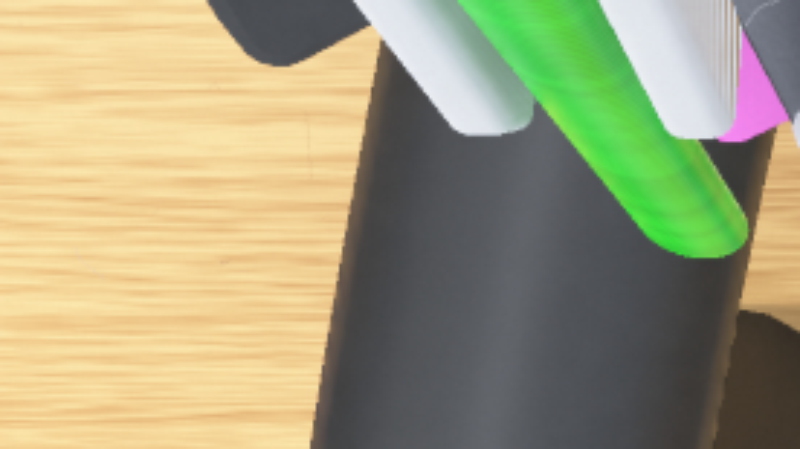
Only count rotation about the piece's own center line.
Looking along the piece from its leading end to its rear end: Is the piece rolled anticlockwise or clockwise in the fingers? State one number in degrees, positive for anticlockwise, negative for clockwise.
17
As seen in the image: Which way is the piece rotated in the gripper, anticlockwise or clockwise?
clockwise
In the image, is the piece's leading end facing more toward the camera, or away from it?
away
